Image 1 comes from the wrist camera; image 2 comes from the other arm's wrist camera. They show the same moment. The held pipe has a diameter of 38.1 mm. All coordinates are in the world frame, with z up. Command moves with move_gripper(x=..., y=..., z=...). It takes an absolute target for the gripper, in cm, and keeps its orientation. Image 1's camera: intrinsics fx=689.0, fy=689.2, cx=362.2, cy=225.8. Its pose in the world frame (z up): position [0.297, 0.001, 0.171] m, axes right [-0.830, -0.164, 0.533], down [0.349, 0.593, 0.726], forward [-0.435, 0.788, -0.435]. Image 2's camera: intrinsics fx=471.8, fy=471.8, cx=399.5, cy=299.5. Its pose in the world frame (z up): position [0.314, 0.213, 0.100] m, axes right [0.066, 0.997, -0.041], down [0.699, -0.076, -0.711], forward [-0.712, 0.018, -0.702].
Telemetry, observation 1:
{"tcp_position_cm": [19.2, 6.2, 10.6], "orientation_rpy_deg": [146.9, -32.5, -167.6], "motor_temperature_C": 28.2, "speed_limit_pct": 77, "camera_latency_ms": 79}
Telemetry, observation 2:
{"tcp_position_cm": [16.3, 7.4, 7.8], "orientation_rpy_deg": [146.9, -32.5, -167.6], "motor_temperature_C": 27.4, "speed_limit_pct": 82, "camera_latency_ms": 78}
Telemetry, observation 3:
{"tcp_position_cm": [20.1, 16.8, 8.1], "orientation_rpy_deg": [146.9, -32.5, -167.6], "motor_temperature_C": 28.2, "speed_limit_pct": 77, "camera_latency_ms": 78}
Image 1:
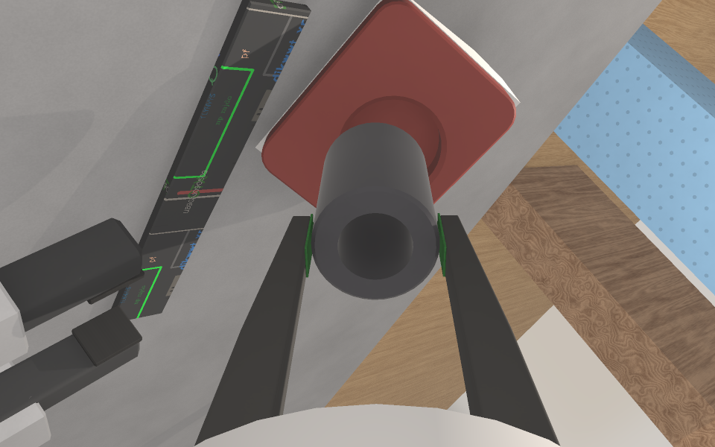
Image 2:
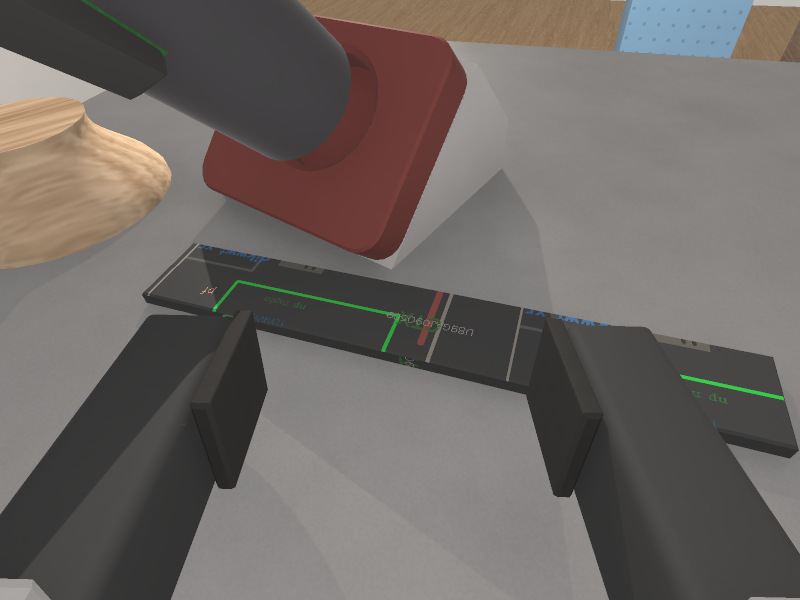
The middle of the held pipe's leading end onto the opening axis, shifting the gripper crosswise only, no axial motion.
move_gripper(x=19.5, y=16.5, z=8.4)

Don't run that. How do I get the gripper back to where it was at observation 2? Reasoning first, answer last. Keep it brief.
Now at [20.1, 16.8, 8.1]
Move by [-3.8, -9.4, -0.3]
x: 20.1 - 3.8 = 16.3
y: 16.8 - 9.4 = 7.4
z: 8.1 - 0.3 = 7.8
Final answer: move_gripper(x=16.3, y=7.4, z=7.8)
